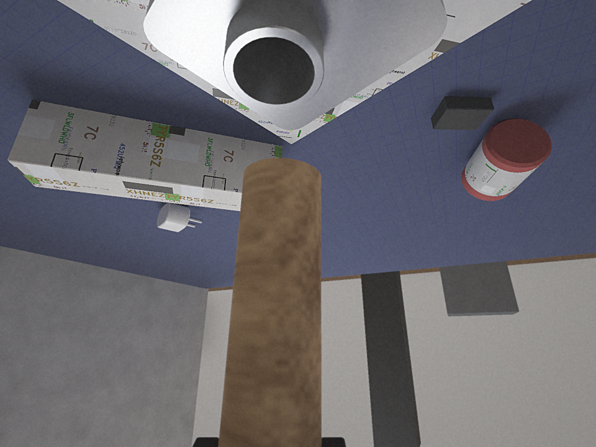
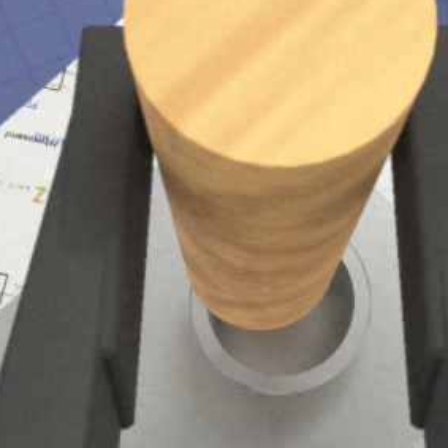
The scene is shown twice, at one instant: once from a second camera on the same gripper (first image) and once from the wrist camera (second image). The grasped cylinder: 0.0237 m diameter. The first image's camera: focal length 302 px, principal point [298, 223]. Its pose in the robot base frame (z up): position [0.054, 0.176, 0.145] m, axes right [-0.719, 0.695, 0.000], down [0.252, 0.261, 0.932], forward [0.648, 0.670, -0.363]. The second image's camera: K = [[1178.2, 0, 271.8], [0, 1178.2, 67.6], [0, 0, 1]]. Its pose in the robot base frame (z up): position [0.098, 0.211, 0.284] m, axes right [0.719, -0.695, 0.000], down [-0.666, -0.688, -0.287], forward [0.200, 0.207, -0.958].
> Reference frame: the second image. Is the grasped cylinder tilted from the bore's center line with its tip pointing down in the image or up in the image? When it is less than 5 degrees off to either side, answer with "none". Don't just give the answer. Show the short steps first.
Tip at [260, 253]
50 mm back along its center line: [266, 177]
If it were straight, that would be at [255, 194]
The difference has a component of 17.4 px up in the image
At about 8.46 px/mm, that's 17.4 / 8.46 = 2.1 mm
Its tail end leans asin(2.1 / 50) = 2° that way, so its tip points down in the image
Final answer: none
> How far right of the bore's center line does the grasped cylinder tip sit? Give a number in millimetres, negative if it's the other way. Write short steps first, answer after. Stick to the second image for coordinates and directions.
Tip at [260, 253], bore at [280, 299]
Gap along the axis ≈ 38.2 mm
Pushed straight in, it lands at [262, 281]
Its miss has a component of 18.3 px left
Scale that way ≈ 5.33 px/mm
Offset = 18.3 / 5.33 = 3.4 mm
Final answer: -3.4
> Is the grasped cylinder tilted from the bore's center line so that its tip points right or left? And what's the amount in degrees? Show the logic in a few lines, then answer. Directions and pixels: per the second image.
Tip at [260, 253]
50 mm back along its center line: [266, 177]
If it were straight, that would be at [255, 194]
The difference has a component of 10.6 px right
At about 8.57 px/mm, that's 10.6 / 8.57 = 1.2 mm
Its tail end leans asin(1.2 / 50) = 1° that way, so its tip points left
Final answer: Left, 1 degree
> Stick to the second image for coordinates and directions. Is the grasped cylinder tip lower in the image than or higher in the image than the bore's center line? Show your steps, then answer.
Tip at [260, 253], bore at [280, 299]
Gap along the axis ≈ 38.2 mm
Pushed straight in, it lands at [262, 281]
Its miss has a component of 18.6 px up in the image
Scale that way ≈ 5.39 px/mm
Offset = 18.6 / 5.39 = 3.5 mm
Final answer: Higher
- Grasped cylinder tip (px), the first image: [282, 178]
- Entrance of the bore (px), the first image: [274, 74]
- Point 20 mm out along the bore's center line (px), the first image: [272, 122]
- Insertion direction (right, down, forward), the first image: [0.00, -0.93, 0.36]
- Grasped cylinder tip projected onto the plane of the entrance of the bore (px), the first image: [284, 82]
